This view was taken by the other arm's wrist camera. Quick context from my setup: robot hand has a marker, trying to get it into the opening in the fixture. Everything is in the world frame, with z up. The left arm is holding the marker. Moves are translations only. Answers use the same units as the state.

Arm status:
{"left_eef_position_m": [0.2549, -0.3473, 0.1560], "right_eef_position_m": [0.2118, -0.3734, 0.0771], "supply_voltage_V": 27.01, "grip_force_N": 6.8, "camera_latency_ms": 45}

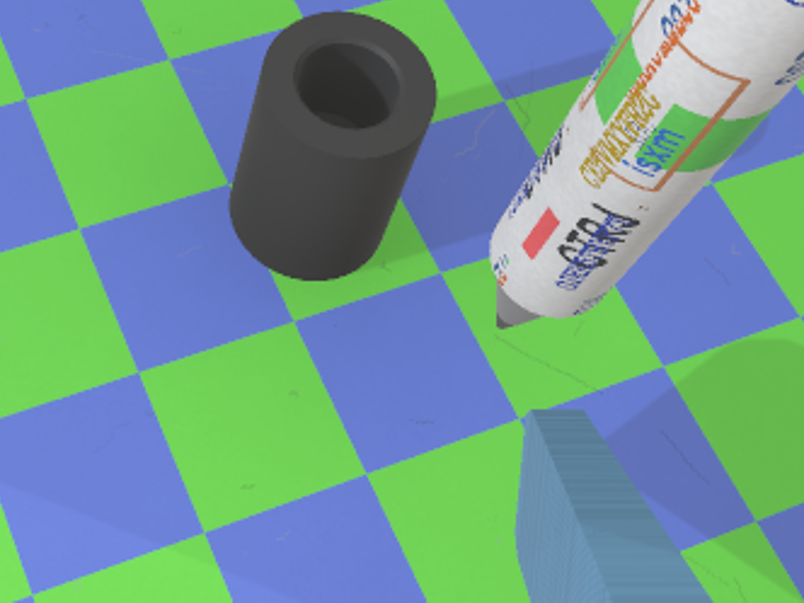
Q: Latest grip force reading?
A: 6.8 N

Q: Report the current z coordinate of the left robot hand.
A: 0.1560 m
